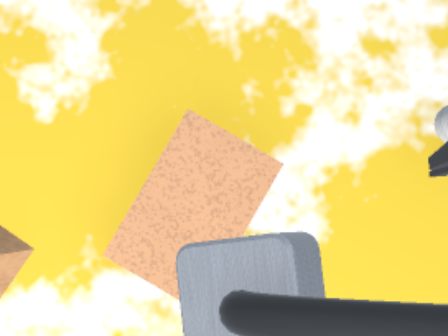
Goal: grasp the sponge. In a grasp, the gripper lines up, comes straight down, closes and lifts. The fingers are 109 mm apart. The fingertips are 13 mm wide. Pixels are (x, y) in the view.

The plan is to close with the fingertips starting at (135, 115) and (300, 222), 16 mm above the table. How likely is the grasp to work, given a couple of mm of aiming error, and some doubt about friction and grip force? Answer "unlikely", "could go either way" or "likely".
likely
